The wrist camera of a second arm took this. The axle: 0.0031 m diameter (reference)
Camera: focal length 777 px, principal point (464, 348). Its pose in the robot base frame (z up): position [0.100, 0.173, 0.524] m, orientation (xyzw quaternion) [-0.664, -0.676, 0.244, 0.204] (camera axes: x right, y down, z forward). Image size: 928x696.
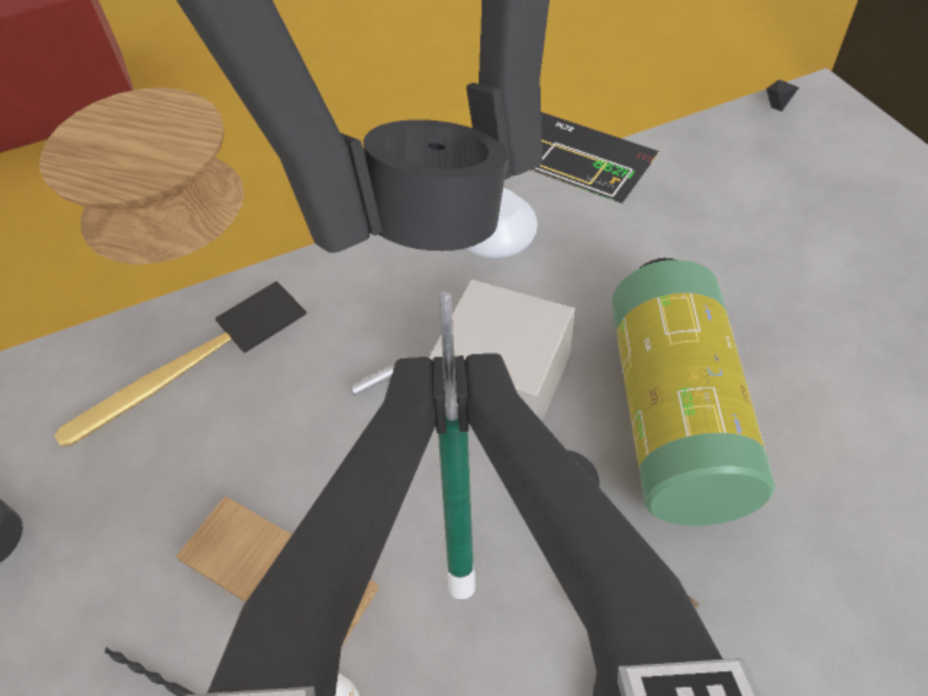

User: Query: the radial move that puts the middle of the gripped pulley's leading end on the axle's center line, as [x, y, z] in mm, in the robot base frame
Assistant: [0.5, 2.6, 0.2]
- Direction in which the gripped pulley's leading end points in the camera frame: [-0.11, 0.80, 0.59]
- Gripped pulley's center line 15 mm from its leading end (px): (435, 155)

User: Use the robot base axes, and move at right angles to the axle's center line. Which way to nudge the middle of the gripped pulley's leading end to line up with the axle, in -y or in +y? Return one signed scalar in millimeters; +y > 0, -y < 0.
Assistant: 2.6

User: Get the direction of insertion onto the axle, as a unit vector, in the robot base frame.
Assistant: [0.31, 0.00, -0.95]
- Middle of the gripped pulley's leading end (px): (429, 218)

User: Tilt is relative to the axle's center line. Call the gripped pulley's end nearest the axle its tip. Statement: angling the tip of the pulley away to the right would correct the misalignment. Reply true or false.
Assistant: true

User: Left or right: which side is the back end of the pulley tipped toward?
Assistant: Right

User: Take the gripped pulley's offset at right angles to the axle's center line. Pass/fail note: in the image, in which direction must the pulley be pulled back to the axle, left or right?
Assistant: Right

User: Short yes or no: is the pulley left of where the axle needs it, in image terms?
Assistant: Yes

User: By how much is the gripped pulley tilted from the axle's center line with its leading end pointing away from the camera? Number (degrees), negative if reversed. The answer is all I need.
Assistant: 2.1

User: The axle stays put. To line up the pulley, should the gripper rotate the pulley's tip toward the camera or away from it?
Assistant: Rotate the tip 2.1° toward the camera.
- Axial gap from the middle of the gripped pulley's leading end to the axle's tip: 19.3 mm
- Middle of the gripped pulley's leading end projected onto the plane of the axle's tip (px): (434, 292)
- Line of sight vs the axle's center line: 59.2°
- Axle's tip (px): (444, 293)
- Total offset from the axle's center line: 2.6 mm
